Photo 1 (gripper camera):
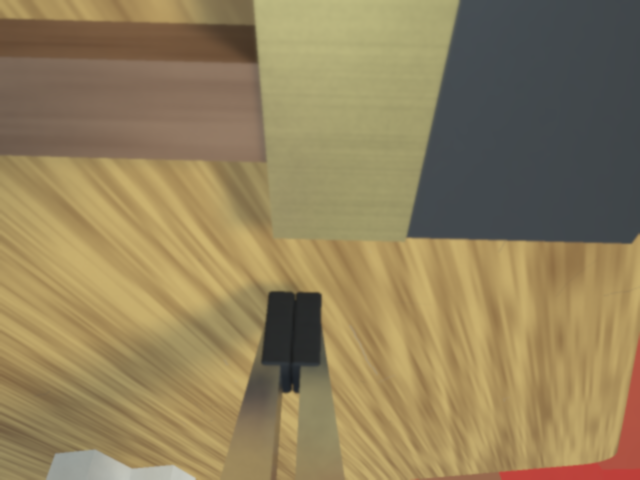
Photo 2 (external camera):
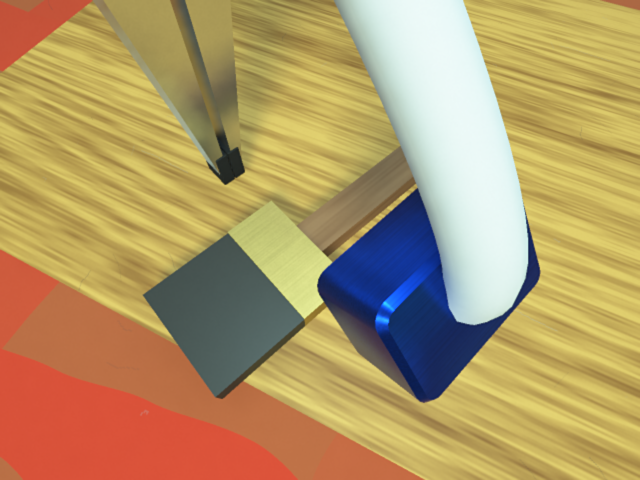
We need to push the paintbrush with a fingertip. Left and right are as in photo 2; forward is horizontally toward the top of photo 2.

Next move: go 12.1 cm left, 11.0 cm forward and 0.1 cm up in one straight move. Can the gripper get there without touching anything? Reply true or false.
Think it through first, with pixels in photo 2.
Path of the gripper's tip: (227, 170) to (62, 34)
Height above the table: 0.6 cm to 0.8 cm
Nothing is in the way.
Answer: true
